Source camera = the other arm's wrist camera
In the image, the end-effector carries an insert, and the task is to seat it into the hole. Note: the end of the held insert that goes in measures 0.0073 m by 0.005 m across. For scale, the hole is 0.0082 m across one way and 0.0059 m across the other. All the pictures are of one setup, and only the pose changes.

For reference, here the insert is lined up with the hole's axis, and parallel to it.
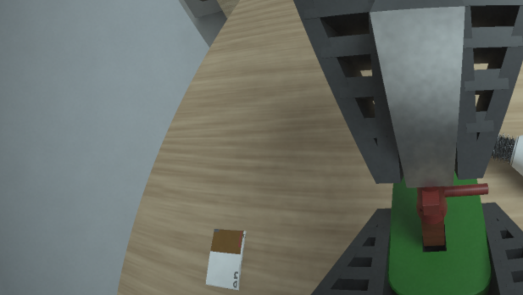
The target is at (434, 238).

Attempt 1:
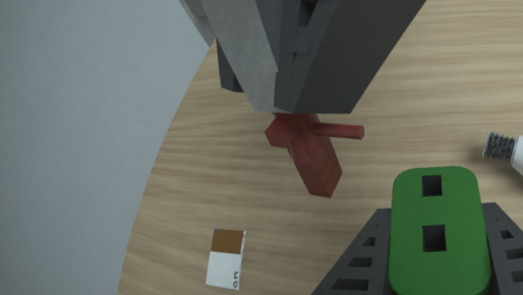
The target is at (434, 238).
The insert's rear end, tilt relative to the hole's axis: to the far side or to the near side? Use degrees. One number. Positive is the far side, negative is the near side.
-2

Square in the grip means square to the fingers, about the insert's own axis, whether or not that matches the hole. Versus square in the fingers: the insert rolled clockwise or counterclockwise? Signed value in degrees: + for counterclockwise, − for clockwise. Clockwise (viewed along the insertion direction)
15

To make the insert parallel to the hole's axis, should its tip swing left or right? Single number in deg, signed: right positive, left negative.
-3

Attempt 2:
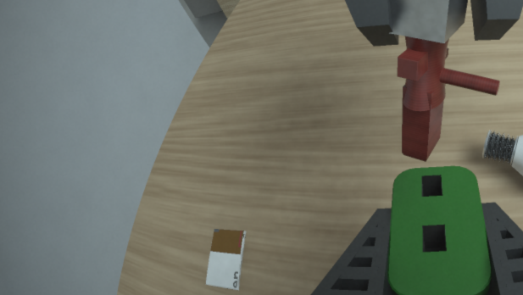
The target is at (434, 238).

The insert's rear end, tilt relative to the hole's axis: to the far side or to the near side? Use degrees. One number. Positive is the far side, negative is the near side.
1

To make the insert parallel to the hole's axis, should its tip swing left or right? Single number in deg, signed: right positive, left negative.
6

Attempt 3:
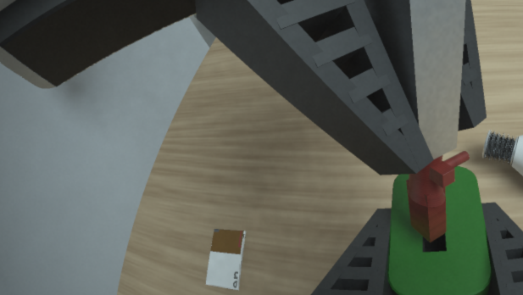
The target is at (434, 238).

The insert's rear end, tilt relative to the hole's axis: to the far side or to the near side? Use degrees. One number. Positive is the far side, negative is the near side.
10

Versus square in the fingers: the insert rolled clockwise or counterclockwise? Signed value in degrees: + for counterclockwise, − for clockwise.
-8
